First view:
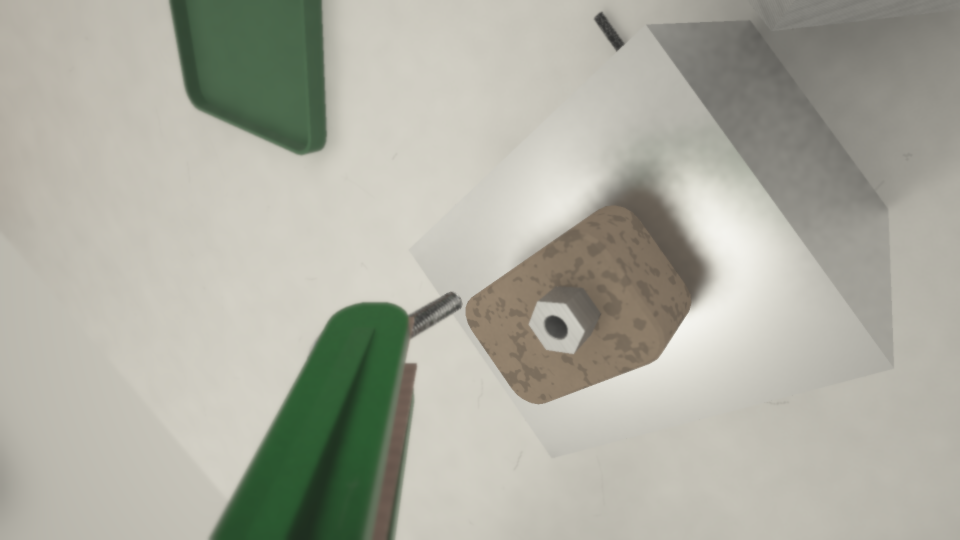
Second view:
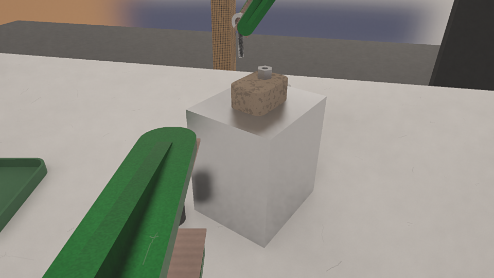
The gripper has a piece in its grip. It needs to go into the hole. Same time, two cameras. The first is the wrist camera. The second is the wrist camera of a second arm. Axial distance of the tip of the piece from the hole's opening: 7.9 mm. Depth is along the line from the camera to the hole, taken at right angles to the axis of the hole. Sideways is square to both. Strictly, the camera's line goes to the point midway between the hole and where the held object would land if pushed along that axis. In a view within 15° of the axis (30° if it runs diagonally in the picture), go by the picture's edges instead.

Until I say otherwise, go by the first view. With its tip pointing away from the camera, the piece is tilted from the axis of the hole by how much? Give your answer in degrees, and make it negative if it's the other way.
0
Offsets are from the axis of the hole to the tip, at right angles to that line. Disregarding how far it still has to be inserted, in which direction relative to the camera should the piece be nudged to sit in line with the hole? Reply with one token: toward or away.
toward
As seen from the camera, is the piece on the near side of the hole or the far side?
far
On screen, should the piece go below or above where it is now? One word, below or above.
below
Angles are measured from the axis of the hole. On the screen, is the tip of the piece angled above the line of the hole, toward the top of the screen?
No
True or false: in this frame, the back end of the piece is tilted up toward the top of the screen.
True
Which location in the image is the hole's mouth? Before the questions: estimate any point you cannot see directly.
(555, 327)
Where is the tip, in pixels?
(454, 300)
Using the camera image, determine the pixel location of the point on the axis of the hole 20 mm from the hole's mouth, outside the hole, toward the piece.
(494, 386)
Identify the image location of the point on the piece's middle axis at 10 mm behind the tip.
(417, 322)
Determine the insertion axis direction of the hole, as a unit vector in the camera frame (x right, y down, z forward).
[0.58, -0.37, 0.73]
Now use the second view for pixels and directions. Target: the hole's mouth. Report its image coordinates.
(264, 68)
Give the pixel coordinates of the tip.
(241, 57)
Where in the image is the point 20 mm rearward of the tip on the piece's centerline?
(240, 28)
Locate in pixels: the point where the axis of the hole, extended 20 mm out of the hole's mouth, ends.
(266, 40)
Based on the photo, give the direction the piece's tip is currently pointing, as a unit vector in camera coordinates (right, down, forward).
[0.03, 0.87, 0.49]
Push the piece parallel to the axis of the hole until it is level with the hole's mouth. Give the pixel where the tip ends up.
(241, 67)
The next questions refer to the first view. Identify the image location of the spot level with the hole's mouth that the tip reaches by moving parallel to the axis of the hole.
(479, 284)
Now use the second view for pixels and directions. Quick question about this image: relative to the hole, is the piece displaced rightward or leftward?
It's displaced leftward.
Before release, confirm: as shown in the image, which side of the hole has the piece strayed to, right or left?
Left
